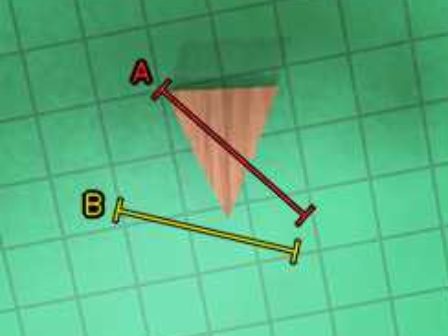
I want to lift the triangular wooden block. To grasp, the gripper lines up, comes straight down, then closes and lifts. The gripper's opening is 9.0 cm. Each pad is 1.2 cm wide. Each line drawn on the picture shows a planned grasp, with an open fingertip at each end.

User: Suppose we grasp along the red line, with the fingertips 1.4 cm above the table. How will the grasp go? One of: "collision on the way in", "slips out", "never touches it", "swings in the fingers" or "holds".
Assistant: holds
